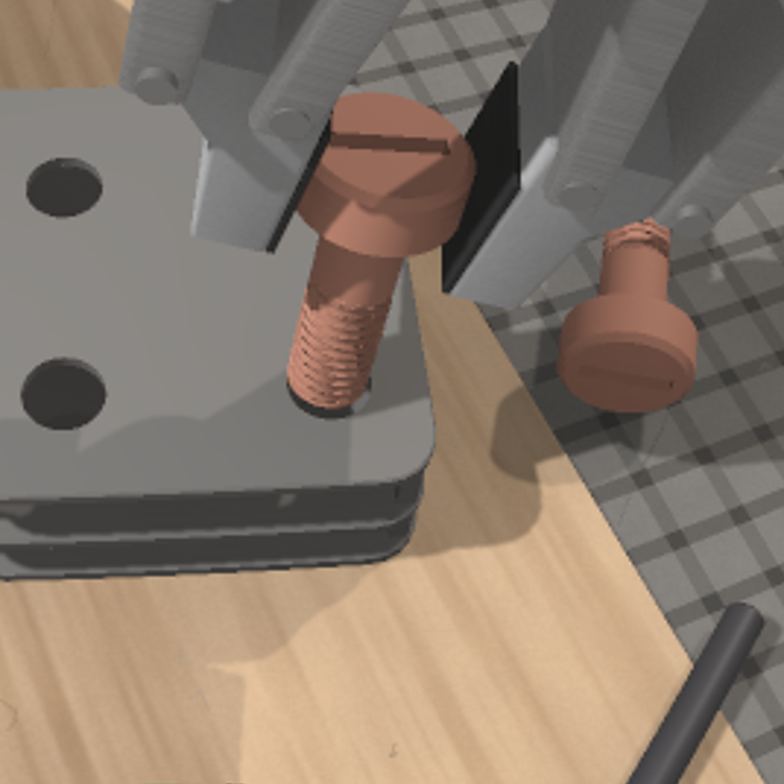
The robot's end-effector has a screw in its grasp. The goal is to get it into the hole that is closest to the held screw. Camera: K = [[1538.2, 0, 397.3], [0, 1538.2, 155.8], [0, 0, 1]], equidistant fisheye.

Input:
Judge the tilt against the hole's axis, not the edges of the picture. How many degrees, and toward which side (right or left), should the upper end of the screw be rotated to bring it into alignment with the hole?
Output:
5.1° to the left
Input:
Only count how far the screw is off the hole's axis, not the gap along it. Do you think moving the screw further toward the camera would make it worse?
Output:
Yes
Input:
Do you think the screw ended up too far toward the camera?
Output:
Yes
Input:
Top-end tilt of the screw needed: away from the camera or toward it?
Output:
The top end needs tilting 9.8° toward the camera.
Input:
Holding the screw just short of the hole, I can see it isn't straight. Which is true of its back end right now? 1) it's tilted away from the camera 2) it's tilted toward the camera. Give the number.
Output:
1
